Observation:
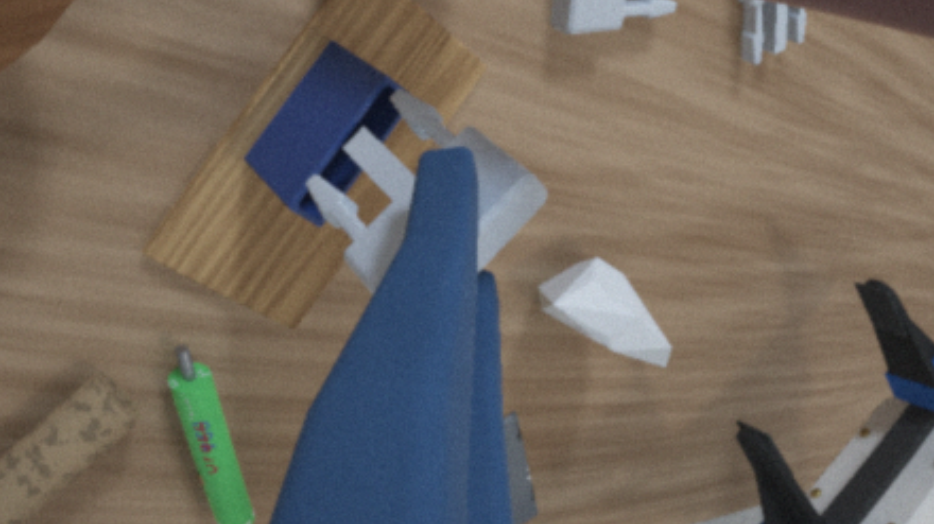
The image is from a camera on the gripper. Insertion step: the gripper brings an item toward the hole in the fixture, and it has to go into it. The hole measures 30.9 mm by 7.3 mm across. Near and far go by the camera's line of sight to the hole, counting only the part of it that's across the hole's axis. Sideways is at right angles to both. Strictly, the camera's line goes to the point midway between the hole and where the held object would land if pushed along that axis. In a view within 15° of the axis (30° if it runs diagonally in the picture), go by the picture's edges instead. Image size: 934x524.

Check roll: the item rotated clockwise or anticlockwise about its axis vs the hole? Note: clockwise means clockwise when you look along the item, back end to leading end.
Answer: clockwise

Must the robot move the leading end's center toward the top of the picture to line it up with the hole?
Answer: no

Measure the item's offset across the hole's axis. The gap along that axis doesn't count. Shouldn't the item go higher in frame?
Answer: No

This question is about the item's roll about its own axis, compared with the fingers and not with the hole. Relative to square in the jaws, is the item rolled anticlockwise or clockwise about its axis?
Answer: anticlockwise

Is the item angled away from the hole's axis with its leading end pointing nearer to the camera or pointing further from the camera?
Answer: nearer

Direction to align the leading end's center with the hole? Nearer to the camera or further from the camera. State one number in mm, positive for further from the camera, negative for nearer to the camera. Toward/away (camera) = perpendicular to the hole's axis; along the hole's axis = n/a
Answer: 2.7

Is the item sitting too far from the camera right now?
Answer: No
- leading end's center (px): (360, 143)
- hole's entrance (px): (353, 153)
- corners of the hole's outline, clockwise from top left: (386, 83), (409, 101), (321, 221), (296, 206)
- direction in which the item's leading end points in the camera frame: [-0.56, -0.37, 0.74]
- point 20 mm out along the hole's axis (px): (402, 194)
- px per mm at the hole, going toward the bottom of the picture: 4.9
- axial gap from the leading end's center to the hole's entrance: 3.5 mm
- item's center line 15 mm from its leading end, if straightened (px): (398, 174)
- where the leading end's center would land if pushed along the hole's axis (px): (352, 137)
